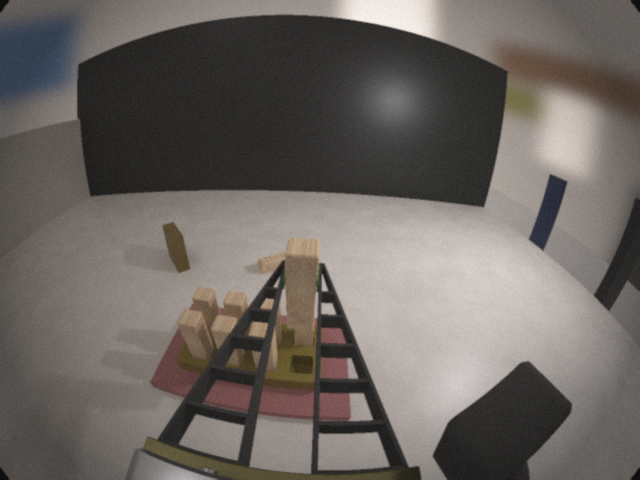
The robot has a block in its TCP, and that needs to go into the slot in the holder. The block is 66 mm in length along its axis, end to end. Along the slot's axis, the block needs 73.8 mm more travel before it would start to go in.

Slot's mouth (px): (301, 364)
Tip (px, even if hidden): (300, 319)
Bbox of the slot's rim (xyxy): [289, 354, 313, 374]
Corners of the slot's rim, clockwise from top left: (291, 354), (313, 356), (312, 374), (289, 372)
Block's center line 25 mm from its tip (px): (301, 296)
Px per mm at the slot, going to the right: 1.0
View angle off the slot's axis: 33°
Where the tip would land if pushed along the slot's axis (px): (299, 369)
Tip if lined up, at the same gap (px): (303, 313)
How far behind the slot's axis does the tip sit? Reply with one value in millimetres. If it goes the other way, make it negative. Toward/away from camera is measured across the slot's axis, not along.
-6.4
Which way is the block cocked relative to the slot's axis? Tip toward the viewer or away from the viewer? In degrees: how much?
Away, 3°
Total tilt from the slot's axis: 3°
